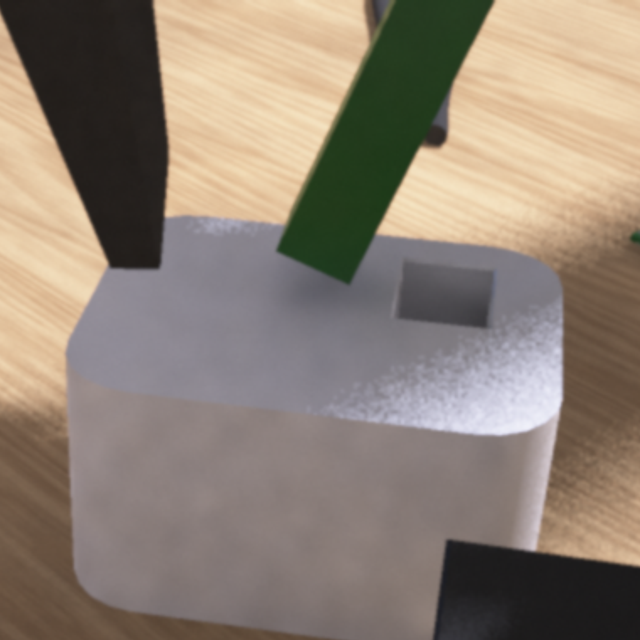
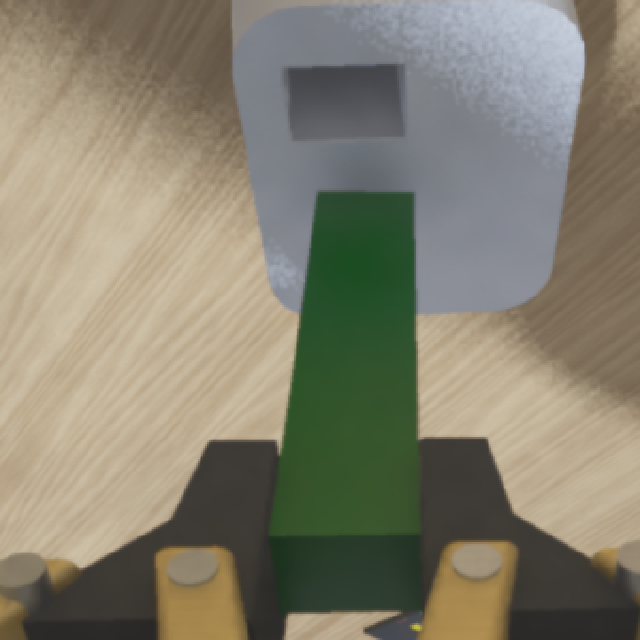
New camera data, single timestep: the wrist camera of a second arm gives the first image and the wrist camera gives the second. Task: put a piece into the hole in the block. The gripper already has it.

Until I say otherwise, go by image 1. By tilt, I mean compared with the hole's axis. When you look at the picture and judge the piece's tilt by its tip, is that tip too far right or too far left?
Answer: The tip is too far left.

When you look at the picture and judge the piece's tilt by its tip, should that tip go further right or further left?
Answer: The tip should go further right.

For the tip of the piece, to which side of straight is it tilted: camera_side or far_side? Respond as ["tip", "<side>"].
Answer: ["tip", "camera_side"]

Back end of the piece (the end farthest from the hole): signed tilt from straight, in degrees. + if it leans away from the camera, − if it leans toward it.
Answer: 3°

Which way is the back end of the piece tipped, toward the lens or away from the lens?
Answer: Away from the lens

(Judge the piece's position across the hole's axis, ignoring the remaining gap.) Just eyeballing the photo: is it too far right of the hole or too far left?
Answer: It's too far left.
